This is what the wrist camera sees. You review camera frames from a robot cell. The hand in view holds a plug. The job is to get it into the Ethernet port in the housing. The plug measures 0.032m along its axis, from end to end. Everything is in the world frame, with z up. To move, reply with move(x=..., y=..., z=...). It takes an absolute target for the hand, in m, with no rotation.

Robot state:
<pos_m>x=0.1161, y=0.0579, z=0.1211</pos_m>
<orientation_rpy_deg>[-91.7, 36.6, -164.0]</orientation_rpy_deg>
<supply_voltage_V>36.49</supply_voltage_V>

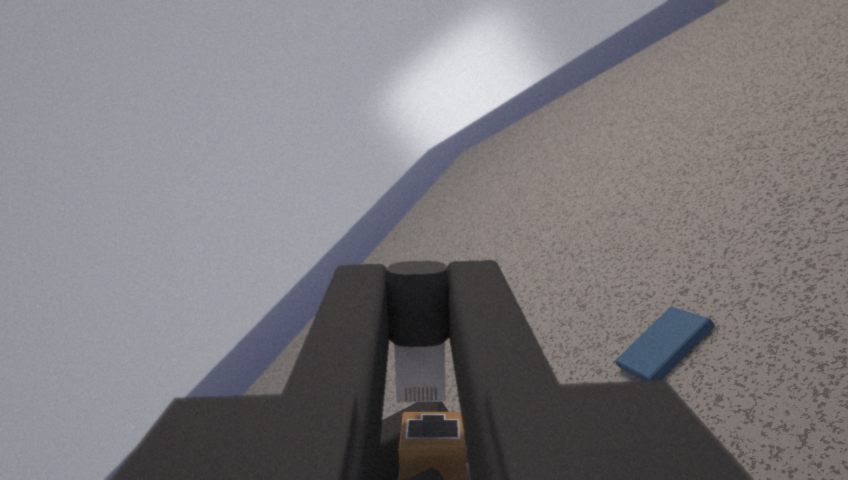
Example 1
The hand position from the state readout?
x=0.1161, y=0.0579, z=0.1211
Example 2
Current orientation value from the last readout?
[-91.7, 36.6, -164.0]
